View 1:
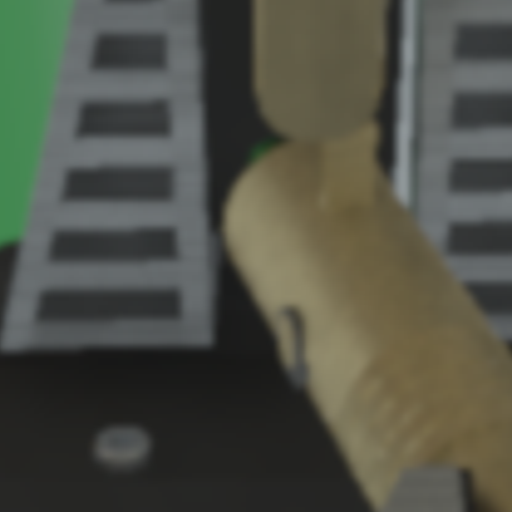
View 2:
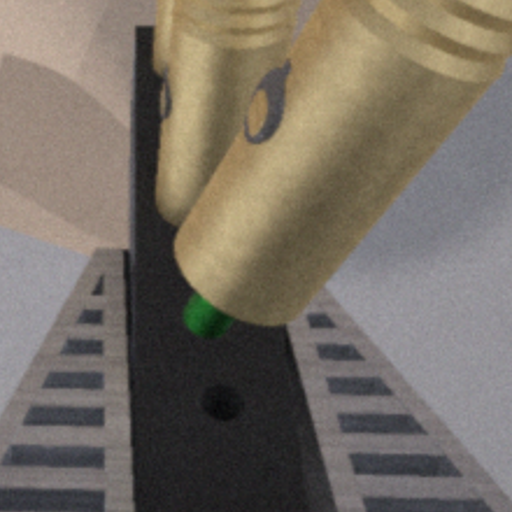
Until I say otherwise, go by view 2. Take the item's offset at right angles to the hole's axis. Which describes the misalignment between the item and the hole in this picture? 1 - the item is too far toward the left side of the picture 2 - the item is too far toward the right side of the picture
1
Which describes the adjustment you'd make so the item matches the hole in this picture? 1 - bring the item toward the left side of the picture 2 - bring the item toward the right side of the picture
2
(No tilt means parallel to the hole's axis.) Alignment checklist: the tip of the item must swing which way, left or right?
right
